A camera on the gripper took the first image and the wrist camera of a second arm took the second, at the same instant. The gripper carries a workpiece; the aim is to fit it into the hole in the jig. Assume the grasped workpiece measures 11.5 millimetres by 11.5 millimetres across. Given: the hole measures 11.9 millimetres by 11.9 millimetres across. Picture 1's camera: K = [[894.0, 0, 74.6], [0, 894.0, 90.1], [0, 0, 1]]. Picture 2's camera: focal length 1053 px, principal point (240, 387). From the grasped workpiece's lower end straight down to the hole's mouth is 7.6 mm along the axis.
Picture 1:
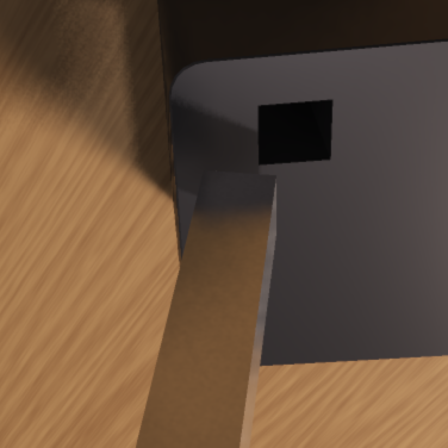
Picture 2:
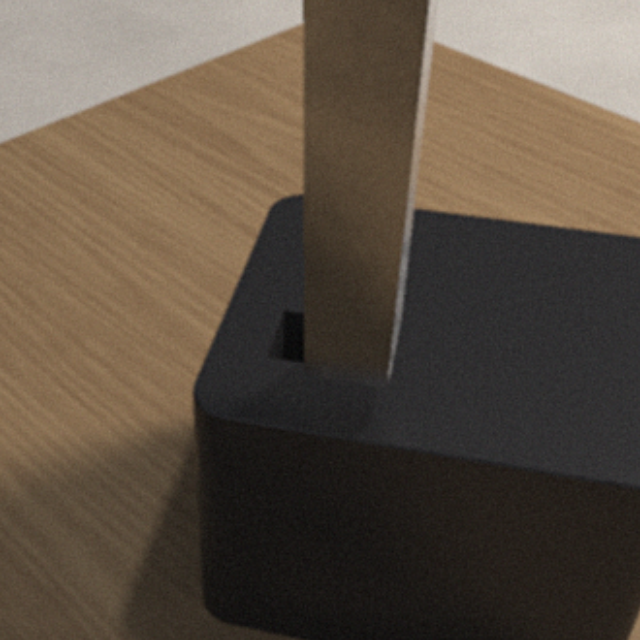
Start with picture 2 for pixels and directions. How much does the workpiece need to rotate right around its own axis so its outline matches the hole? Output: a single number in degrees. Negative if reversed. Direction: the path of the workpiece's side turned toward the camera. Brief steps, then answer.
Across its tip, its midline runs from (312, 341) to (394, 355)
Matched to the hole, that would run from (312, 341) to (394, 355)
So it's rolled about 0°
Answer: 0
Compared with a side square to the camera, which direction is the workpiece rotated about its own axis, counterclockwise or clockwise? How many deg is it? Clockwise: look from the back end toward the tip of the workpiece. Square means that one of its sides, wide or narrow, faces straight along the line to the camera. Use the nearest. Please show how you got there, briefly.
Across its tip, its midline runs from (312, 341) to (394, 355)
Square to the camera, that would run from (312, 346) to (394, 350)
So it's rolled about 8° clockwise
Answer: Clockwise, 8°
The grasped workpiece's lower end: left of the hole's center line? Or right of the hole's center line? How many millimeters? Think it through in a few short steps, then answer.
Tip at (353, 348), hole at (314, 339)
Gap along the axis ≈ 7.6 mm
Pushed straight in, it lands at (349, 389)
Its miss has a component of 38.8 px right
Scale that way ≈ 6.75 px/mm
Offset = 38.8 / 6.75 = 5.7 mm
Answer: Right, 5.7 mm
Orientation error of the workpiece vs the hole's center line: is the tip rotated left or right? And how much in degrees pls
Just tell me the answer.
Right, 1°
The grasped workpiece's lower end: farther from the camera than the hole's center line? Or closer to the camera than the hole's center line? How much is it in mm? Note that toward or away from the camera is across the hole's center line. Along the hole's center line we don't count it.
Closer, 10.9 mm
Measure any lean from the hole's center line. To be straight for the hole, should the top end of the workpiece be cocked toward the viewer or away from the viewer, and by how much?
Away from the viewer, 14°
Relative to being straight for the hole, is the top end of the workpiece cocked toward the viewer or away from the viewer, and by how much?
Toward the viewer, 14°
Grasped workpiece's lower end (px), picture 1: (240, 201)
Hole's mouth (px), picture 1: (294, 133)
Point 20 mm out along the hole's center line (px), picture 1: (319, 209)
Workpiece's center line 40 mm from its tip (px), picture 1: (203, 401)
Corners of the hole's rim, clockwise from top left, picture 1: (257, 105), (332, 99), (330, 159), (258, 165)
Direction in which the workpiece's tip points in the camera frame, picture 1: [0.26, -0.53, 0.80]
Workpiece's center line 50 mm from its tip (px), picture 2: (370, 51)
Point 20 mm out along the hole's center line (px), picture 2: (319, 228)
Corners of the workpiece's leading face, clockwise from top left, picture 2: (320, 310), (400, 323), (387, 388), (304, 374)
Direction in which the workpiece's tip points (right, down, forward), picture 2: [0.05, 0.57, 0.82]
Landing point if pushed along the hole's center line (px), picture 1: (234, 173)
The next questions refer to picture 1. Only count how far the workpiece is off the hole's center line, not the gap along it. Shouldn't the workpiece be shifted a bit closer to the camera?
Yes
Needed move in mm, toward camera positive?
5.2 mm
